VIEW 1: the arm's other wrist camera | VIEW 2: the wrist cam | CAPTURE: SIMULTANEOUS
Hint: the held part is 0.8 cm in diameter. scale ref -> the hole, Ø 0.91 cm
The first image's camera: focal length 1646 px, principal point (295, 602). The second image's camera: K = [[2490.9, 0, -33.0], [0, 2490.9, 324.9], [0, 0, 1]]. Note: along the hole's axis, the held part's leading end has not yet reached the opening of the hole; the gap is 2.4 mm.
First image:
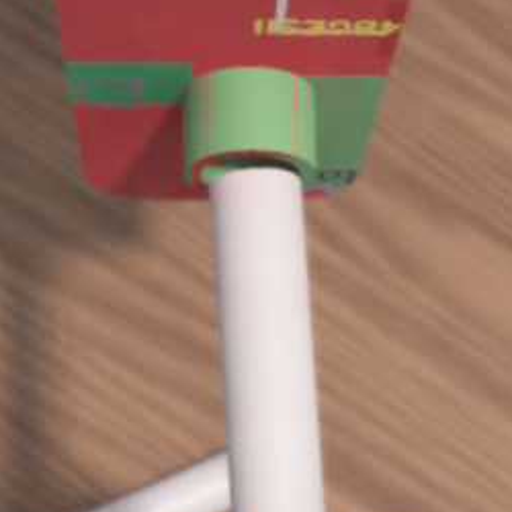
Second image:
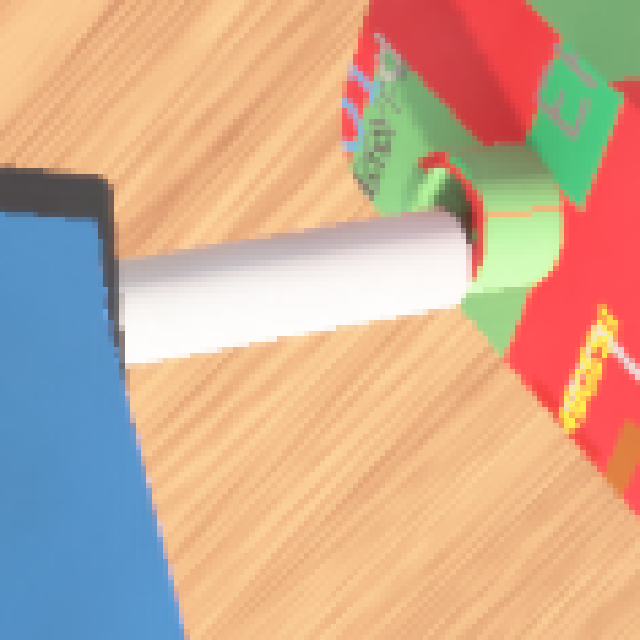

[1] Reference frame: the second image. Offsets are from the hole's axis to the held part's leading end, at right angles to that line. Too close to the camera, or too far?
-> Too close.

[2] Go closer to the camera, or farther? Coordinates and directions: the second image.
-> Farther.

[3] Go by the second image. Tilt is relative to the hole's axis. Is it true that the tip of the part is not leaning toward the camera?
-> No

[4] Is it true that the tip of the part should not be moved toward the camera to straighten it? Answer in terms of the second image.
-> Yes

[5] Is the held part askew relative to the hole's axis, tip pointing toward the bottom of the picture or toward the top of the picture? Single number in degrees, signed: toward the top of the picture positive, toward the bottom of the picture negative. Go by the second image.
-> 2

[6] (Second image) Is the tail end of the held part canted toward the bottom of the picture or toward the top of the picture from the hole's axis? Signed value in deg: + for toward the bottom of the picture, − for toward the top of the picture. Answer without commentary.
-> 2
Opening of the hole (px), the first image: (250, 174)
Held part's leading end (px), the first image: (254, 185)
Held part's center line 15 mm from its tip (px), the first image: (266, 352)
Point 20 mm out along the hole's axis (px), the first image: (254, 392)
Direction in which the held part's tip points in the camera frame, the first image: [-0.07, -0.99, 0.10]
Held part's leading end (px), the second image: (442, 256)
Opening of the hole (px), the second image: (443, 223)
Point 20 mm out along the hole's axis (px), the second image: (230, 250)
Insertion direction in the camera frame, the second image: [0.91, -0.12, 0.39]
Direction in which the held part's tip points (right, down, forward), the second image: [0.92, -0.16, 0.36]
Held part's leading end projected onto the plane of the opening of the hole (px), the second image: (466, 253)
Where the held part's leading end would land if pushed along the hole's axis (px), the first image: (254, 159)

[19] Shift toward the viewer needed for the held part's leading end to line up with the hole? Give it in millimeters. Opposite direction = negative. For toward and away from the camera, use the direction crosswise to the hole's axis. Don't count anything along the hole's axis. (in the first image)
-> -3.8

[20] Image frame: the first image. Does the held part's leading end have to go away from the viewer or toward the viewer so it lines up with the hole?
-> Away
